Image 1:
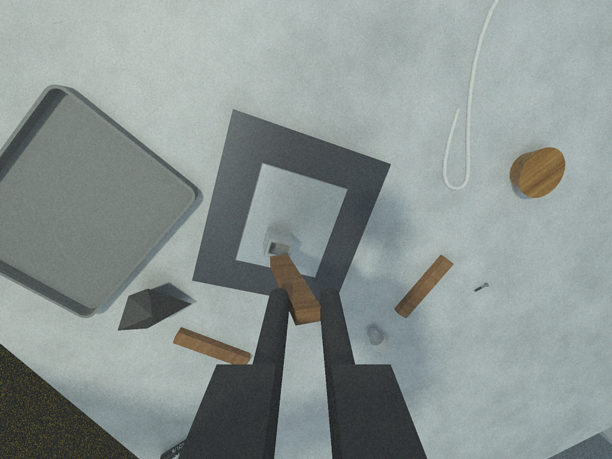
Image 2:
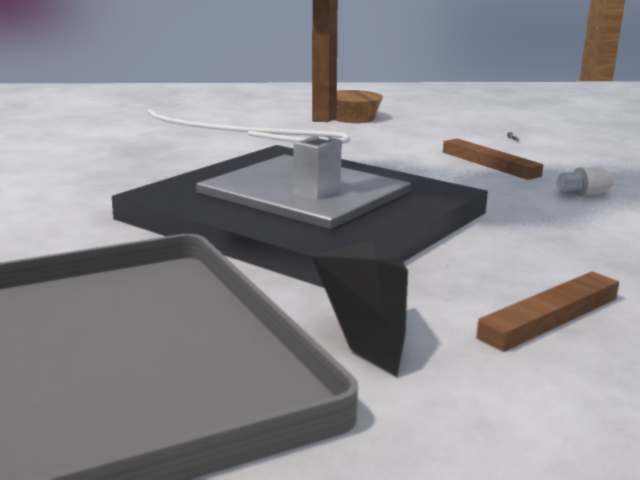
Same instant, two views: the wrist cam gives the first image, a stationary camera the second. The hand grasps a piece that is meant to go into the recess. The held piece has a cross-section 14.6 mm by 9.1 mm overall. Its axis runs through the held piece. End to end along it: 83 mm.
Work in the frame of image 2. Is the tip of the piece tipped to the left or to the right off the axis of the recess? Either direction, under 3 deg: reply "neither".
neither
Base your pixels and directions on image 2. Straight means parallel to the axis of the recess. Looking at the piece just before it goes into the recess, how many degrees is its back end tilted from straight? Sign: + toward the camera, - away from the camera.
-7.7°
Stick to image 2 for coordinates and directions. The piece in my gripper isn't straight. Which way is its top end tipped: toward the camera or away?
Away from the camera.
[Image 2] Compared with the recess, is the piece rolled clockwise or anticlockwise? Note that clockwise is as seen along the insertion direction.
anticlockwise
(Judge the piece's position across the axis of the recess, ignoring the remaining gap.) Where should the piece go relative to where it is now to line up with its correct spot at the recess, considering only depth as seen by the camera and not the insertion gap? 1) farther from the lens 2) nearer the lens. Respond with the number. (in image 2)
1
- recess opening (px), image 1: (279,250)
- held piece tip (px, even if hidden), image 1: (278,260)
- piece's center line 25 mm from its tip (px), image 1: (285,272)
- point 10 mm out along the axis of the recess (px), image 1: (279,255)
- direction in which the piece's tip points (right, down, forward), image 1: [-0.28, -0.27, 0.92]
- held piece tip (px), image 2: (324,120)
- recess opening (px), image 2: (318,140)
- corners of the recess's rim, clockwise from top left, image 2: (302,142), (319,136), (333,139), (317,145)
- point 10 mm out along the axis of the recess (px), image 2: (318,122)
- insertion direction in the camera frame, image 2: [-0.02, 0.93, 0.37]
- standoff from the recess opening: 11 mm
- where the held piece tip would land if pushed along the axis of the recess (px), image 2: (323,141)
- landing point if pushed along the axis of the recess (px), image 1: (277,254)
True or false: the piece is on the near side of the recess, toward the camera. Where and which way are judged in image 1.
False
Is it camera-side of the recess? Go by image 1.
No.
